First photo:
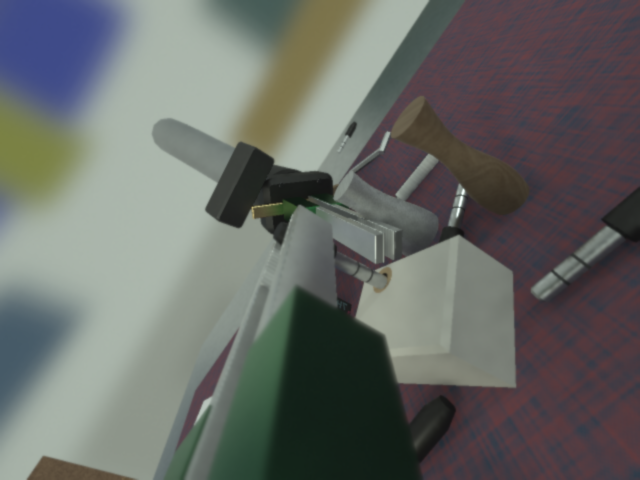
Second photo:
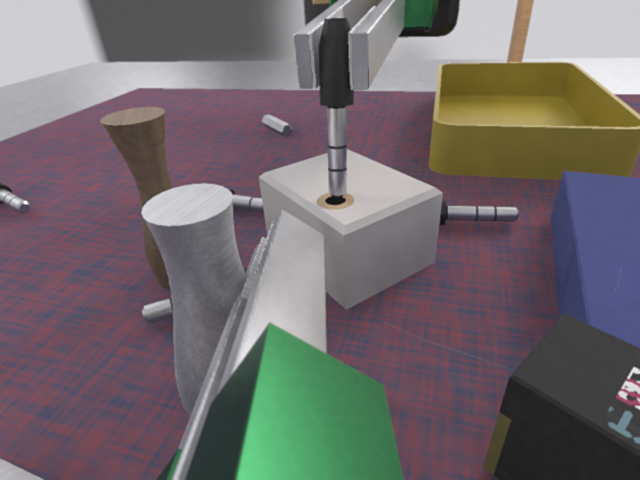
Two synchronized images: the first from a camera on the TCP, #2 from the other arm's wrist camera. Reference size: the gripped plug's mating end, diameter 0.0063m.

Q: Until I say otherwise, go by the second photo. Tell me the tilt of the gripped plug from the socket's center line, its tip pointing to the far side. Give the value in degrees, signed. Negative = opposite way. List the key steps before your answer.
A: If it were straight, the gripped plug would be seen about 63° from end-on
It's seen about 71° from end-on
Its rear end leans 71 - 63 = 8° to the far side, so its tip points to the near side
Final answer: -8
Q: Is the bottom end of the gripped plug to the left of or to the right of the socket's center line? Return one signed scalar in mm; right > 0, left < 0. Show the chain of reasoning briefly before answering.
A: Tip at (337, 194), socket at (335, 200)
Gap along the axis ≈ 0.4 mm
Pushed straight in, it lands at (337, 196)
Its miss has a component of 2.3 px right
Scale that way ≈ 2.92 px/mm
Offset = 2.3 / 2.92 = 0.8 mm
Final answer: +0.8
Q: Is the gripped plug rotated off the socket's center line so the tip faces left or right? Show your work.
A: Tip at (337, 194)
50 mm back along its center line: (336, 32)
If it were straight, that would be at (331, 34)
The difference has a component of 5.3 px right
At about 3.5 px/mm, that's 5.3 / 3.5 = 1.5 mm
Its rear end leans asin(1.5 / 50) = 2° that way, so its tip points left
Final answer: left
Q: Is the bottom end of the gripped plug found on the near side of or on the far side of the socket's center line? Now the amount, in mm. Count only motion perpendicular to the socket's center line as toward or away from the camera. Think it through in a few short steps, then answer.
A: The second photo: tip at (337, 194), socket at (335, 200)
The first photo: tip at (383, 283), socket at (382, 279)
Let g be the gap along the axis, d the offset away from the second photo's camera, and s the offset to the right in the second photo
s ≈ 0.8 mm
In the second photo it looks 1.9 mm out along the axis: 0.89 g + 0.46 d = 1.9
In the first photo it looks -1.2 mm out along the axis: 0.87 g - 0.5 d + 0.04 s = -1.2
Solving: g = 0.5 mm, d = 3.3 mm
Final answer: far side, 3.3 mm
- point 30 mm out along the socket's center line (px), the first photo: (327, 248)
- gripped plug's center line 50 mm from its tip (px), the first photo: (286, 234)
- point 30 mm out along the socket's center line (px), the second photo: (331, 111)
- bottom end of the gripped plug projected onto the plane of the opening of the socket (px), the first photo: (384, 283)
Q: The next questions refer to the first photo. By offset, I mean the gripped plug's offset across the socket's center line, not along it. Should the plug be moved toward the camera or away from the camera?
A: away from the camera
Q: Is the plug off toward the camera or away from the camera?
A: toward the camera
